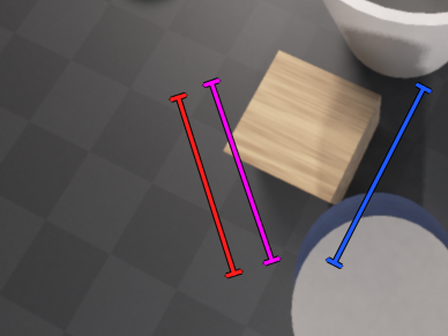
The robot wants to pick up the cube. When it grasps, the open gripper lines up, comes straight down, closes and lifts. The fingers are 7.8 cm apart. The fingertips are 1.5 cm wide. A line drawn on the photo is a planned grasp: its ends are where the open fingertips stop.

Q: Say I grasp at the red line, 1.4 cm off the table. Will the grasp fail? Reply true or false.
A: true
